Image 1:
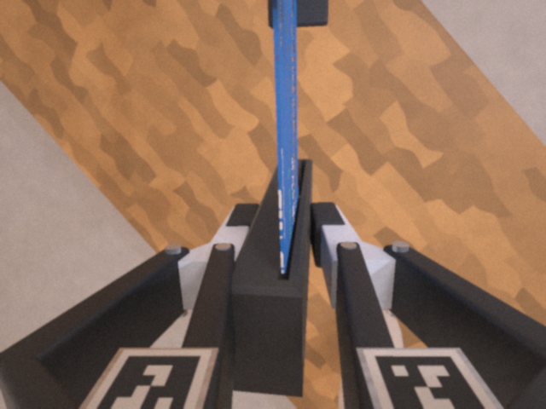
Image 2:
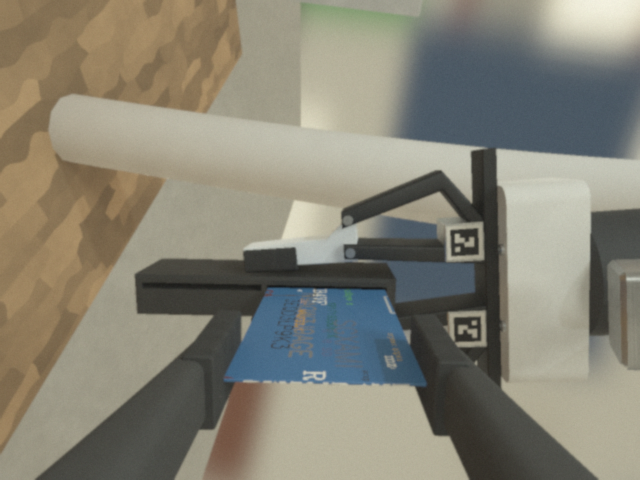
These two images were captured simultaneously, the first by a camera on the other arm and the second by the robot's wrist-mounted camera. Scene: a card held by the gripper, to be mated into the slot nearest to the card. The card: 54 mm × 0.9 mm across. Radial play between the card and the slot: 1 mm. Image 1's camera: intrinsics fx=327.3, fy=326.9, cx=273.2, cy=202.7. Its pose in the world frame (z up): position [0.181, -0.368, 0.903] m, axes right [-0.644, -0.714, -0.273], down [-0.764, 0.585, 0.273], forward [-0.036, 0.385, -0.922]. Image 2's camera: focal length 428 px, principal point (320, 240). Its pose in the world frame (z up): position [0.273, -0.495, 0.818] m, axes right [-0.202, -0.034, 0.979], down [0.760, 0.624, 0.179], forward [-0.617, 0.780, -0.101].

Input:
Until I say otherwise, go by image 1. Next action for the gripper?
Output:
It's lined up and straight, so push it straight in.
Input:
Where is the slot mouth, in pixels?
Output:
(291, 228)
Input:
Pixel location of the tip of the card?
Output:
(291, 225)
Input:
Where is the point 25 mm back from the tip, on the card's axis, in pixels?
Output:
(290, 150)
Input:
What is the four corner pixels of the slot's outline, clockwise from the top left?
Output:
(293, 197), (300, 197), (288, 280), (277, 279)
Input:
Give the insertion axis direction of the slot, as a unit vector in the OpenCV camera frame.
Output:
[0.04, 0.92, 0.38]
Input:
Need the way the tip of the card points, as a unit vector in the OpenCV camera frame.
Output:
[0.04, 0.92, 0.38]
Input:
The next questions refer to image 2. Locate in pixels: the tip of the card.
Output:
(326, 289)
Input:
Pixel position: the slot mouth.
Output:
(326, 289)
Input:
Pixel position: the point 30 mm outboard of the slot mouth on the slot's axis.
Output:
(326, 310)
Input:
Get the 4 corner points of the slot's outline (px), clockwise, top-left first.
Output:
(266, 284), (386, 287), (386, 293), (266, 290)
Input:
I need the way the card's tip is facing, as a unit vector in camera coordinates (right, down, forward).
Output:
[0.02, -0.17, 0.98]
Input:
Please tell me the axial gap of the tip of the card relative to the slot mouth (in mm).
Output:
1.1
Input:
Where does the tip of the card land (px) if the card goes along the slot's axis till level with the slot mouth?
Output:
(326, 289)
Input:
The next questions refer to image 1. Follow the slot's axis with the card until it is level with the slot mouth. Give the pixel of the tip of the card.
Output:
(291, 228)
